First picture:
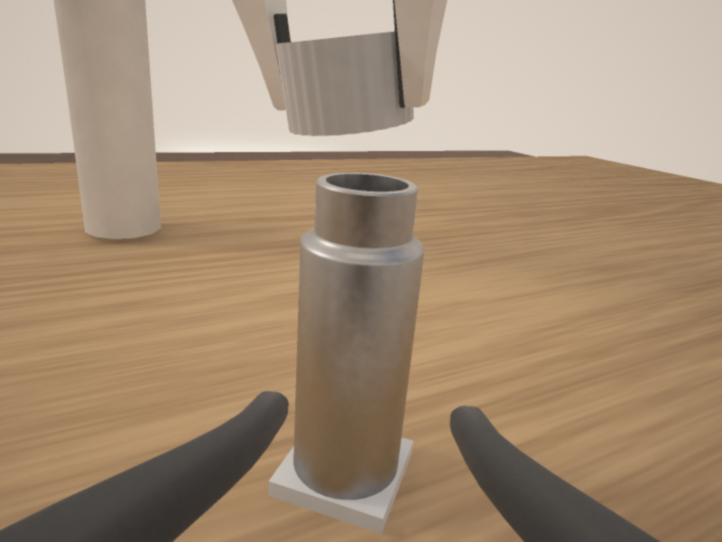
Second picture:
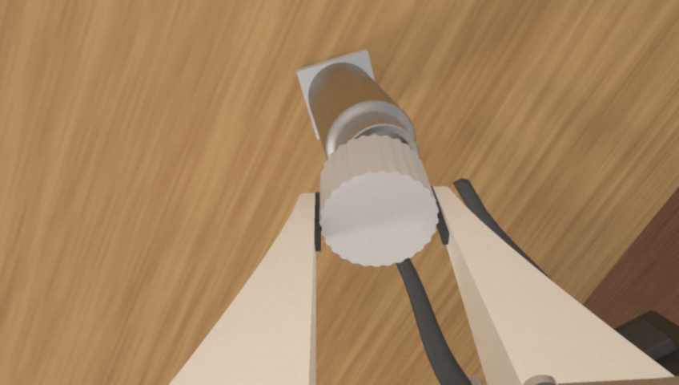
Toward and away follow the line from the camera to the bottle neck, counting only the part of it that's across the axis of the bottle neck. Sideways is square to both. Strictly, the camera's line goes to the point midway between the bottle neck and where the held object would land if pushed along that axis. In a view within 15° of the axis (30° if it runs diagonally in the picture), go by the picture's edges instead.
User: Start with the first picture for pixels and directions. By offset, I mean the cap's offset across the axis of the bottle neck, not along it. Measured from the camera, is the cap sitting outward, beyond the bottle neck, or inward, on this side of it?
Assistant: Outward

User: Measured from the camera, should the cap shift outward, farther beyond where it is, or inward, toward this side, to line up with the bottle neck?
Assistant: Inward

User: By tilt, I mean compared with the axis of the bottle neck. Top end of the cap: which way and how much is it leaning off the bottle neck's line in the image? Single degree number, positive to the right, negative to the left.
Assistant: -9.6°

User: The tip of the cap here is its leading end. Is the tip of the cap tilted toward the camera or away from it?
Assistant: away

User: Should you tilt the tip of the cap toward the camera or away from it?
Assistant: toward

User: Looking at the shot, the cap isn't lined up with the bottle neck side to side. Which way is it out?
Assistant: Left

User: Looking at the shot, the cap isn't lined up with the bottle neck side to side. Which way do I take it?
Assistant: Right

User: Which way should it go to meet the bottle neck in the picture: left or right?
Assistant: Right
